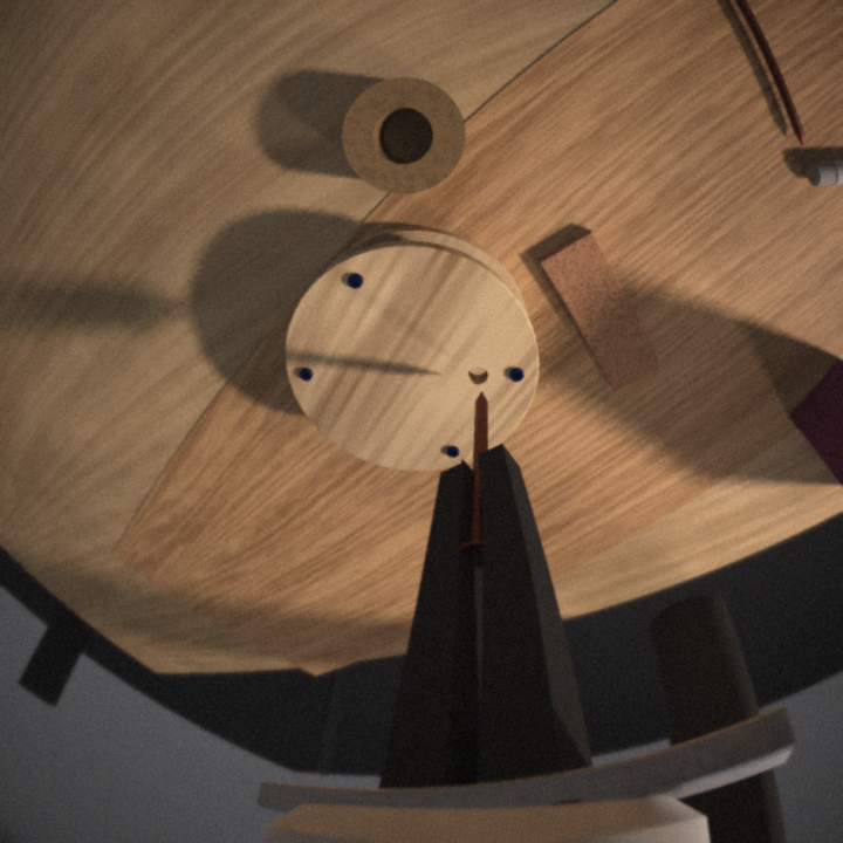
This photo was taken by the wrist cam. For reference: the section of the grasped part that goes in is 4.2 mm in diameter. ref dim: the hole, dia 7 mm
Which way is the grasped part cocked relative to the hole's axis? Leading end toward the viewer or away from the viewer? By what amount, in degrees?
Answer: toward, 1°

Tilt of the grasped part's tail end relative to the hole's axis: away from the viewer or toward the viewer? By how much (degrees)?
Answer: away, 1°

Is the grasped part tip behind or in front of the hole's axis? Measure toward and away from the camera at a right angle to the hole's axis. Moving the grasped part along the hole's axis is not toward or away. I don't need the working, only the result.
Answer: behind

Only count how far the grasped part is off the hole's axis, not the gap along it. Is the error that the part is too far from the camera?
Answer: Yes

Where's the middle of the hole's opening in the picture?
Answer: (477, 375)

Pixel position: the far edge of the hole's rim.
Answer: (478, 384)

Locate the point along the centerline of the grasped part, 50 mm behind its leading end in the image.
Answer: (479, 503)

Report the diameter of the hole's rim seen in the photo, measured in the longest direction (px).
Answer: 20 px

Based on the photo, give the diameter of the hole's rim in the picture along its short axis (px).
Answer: 18 px

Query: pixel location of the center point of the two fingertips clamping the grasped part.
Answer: (479, 466)

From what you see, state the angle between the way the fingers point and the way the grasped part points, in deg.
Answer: 3°

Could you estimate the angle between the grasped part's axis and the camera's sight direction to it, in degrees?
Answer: 32°

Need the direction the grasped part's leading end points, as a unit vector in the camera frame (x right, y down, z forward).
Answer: [0.11, -0.59, 0.80]

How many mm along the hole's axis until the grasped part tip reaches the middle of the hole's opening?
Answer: 8.2 mm

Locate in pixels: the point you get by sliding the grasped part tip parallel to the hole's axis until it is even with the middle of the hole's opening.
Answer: (481, 379)

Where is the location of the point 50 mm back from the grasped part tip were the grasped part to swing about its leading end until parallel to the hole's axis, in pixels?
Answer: (485, 500)
